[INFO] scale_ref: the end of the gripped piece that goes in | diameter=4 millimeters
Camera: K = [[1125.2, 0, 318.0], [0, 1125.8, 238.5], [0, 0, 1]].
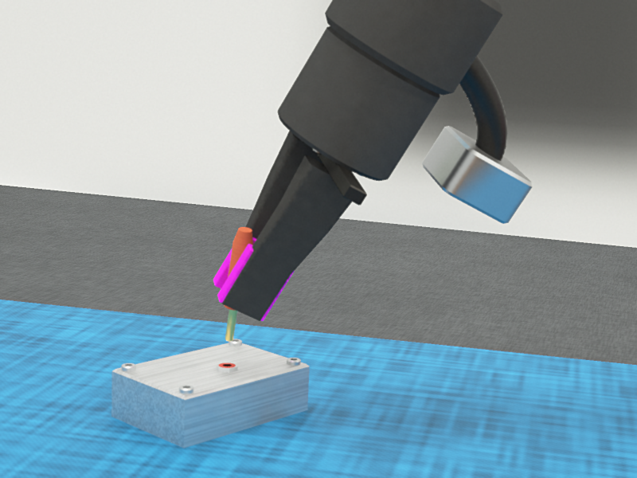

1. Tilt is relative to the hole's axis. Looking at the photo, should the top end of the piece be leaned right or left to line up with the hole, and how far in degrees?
Left, 6°
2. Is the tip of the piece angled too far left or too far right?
Too far left
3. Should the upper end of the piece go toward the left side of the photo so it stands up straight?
Yes
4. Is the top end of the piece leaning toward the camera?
Yes
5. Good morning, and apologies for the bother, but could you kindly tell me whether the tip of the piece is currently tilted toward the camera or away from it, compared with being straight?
Away
